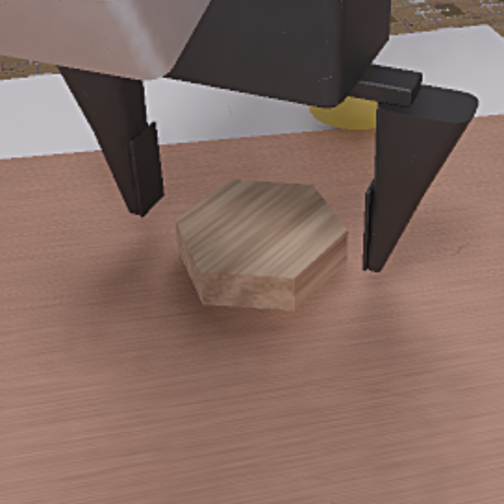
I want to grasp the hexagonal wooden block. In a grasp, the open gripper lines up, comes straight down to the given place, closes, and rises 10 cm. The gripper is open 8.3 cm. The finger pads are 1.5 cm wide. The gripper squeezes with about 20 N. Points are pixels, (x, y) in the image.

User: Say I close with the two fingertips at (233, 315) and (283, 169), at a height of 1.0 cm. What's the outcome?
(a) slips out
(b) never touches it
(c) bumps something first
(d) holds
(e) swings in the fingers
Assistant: d
